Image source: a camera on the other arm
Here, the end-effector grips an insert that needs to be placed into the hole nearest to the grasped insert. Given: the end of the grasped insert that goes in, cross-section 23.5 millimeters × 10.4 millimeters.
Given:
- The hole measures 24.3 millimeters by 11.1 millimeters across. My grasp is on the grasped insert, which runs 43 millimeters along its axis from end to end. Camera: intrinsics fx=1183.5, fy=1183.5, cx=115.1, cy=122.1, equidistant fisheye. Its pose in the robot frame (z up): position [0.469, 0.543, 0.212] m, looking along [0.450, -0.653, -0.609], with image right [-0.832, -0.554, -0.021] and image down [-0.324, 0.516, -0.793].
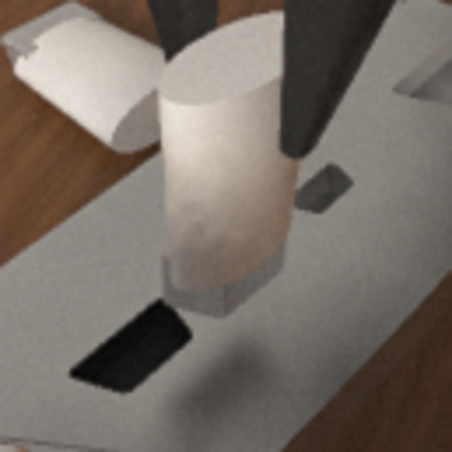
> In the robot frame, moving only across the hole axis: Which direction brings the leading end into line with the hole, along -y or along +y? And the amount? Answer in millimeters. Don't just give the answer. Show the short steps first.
Move right ≈ -15.1 mm, along [-0.86, -0.50, 0.00]
Move farther from the camera ≈ -4.2 mm, along [0.50, -0.86, 0.00]
y: -15.1 × -0.5 + -4.2 × -0.86 = 11.2 mm
Answer: +y, 11.2 mm
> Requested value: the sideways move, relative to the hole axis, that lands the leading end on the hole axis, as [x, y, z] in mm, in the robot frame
[11.0, 11.2, 0.0]
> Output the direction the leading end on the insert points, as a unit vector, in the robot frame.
[-0.04, 0.06, -1.00]
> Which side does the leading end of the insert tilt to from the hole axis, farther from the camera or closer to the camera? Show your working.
If it were straight, the insert would be seen about 45° from end-on
It's seen about 49° from end-on
Its upper end leans 49 - 45 = 4° farther from the camera, so its leading end points closer to the camera
Answer: closer
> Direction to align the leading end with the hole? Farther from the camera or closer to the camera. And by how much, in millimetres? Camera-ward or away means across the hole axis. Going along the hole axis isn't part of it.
closer, 4.2 mm
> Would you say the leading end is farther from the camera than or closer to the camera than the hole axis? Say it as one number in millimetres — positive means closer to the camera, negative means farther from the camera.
-4.2
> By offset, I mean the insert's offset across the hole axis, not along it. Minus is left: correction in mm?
-15.1 mm
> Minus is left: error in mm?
15.1 mm
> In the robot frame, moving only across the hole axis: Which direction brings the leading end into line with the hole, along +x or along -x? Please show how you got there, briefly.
Move right ≈ -15.1 mm, along [-0.86, -0.50, 0.00]
Move farther from the camera ≈ -4.2 mm, along [0.50, -0.86, 0.00]
x: -15.1 × -0.86 + -4.2 × 0.5 = 10.9 mm
Answer: +x
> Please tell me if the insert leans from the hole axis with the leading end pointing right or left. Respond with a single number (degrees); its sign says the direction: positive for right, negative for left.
0
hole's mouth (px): (138, 349)
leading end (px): (231, 280)
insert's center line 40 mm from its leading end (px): (240, 71)
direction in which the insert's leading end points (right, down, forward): [0.02, 0.83, 0.55]
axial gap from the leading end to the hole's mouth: 12.7 mm
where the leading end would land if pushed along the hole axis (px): (227, 333)
